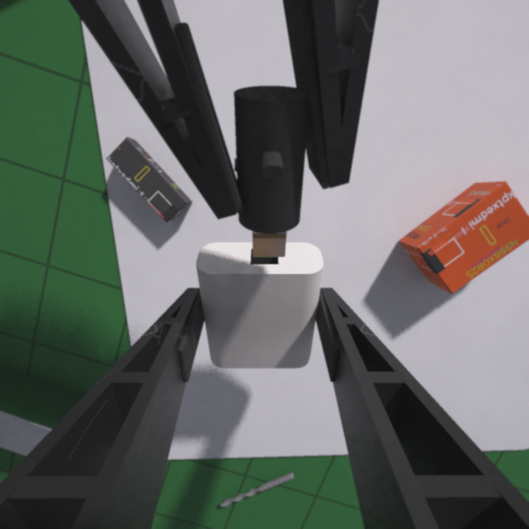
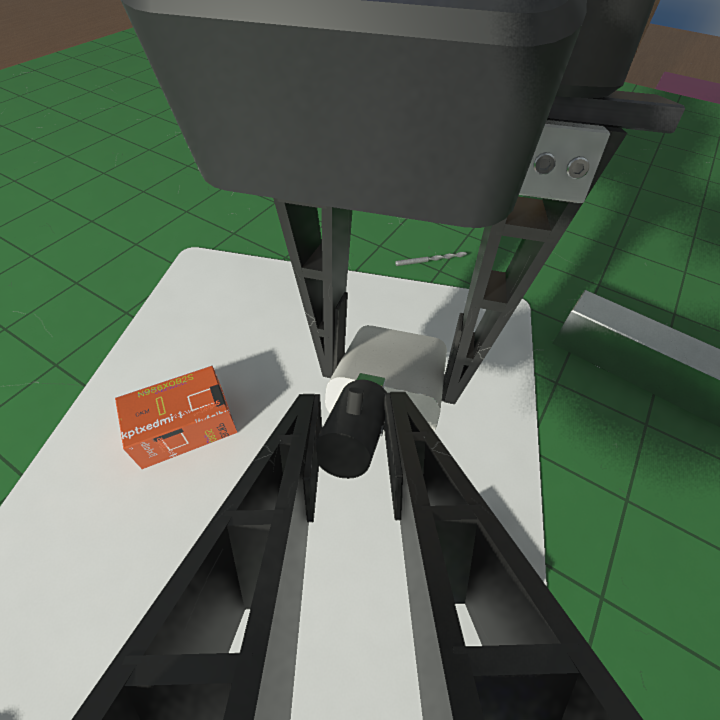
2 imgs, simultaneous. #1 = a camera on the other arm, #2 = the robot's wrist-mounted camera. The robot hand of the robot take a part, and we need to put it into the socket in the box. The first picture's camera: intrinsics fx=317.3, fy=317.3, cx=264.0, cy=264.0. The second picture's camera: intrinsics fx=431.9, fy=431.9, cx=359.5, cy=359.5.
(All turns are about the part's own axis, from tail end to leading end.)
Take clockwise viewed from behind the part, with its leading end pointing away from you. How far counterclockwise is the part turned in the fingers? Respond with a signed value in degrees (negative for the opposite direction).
-7

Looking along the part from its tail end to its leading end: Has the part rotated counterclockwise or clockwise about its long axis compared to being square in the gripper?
clockwise
